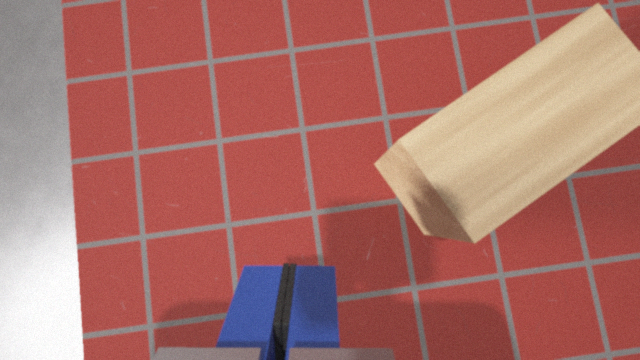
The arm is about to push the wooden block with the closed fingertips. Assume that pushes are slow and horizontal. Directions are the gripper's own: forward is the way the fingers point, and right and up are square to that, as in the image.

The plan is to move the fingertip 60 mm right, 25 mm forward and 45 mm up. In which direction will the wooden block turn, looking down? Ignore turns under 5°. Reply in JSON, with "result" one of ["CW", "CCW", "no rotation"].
{"result": "CW"}
